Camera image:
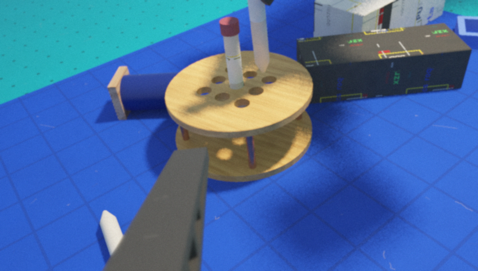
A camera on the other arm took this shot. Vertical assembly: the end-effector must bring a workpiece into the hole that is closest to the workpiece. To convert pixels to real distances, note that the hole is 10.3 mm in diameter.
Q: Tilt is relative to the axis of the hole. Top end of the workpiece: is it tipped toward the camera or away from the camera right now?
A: toward
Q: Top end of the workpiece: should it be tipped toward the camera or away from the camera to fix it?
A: away
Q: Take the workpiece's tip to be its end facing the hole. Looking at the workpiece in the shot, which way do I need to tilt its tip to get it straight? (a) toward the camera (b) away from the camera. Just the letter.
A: a
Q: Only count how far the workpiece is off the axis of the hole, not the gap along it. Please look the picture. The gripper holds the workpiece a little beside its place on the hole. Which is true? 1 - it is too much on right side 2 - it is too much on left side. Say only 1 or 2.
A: 2
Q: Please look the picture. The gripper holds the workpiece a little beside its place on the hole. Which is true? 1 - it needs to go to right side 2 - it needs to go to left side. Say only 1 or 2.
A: 1
